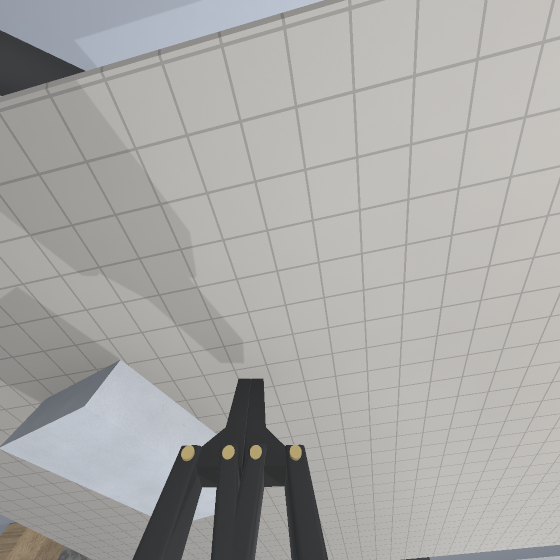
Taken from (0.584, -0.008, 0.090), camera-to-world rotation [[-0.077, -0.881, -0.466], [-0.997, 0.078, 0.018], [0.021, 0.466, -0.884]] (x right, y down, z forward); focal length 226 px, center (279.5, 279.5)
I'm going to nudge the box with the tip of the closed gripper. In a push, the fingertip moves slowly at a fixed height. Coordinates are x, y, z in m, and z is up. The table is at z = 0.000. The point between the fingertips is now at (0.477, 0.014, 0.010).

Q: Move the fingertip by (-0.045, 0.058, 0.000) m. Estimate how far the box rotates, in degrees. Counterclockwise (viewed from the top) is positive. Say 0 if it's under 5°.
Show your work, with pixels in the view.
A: The push goes from (251, 389) to (169, 442).
In the view, it goes mostly left.
The center of mass is at (150, 455). Projected to the push's height, it's at (153, 449).
The push's line passes through the center of mass.
Pushing left, through the center of mass, slides it with almost no turn.
Answer: 0

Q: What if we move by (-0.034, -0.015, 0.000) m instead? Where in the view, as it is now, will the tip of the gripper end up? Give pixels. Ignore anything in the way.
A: (284, 423)

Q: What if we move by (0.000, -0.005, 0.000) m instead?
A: (261, 388)
